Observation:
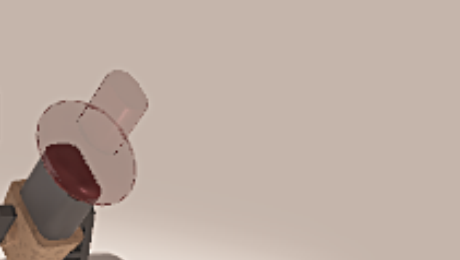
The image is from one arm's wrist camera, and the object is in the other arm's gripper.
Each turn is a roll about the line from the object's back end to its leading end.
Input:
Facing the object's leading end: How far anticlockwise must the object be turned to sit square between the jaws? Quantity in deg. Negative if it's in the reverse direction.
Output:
-8
